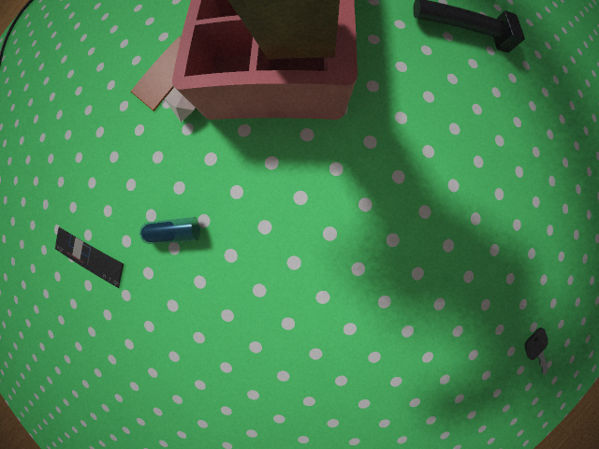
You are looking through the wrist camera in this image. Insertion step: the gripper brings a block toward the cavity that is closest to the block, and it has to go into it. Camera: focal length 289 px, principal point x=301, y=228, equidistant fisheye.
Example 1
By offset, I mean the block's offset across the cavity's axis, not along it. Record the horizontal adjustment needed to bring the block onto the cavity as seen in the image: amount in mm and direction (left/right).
4.2 mm left

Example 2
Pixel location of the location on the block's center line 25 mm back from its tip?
x=295, y=5

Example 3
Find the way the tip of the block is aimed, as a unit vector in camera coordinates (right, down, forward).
[0.08, -0.26, 0.96]

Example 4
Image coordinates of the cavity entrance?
x=293, y=42

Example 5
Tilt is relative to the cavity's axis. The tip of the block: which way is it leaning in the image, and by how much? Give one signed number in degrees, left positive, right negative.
-4°

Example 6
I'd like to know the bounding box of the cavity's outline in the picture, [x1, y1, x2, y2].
[256, 18, 327, 71]

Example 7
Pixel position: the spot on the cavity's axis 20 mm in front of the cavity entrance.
x=290, y=17

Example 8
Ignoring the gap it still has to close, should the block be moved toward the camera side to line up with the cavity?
Yes

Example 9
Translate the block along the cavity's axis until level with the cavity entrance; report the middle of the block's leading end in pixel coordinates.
x=301, y=35

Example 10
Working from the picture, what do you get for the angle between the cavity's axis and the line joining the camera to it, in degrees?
35°

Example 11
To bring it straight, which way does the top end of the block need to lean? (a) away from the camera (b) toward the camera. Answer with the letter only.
a

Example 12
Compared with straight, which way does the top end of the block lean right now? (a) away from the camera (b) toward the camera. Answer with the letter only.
b

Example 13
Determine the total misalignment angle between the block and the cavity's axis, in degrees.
13°

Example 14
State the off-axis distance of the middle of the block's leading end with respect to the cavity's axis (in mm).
5.7 mm
